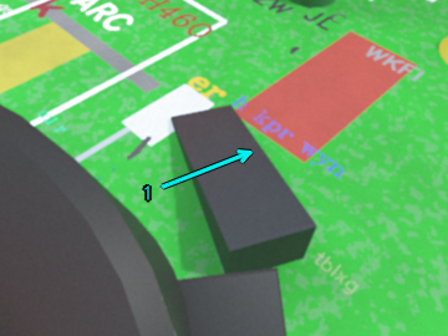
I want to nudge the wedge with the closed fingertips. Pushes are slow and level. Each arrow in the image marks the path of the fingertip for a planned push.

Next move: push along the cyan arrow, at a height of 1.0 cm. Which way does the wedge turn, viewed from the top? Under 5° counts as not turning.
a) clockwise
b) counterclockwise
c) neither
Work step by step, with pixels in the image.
The push goes from [163, 186] to [249, 152].
In the image, it goes mostly right.
The center of mass is at [239, 191].
The push's line passes above the center of mass.
Pushing right, above the center of mass, turns it clockwise.
Answer: a
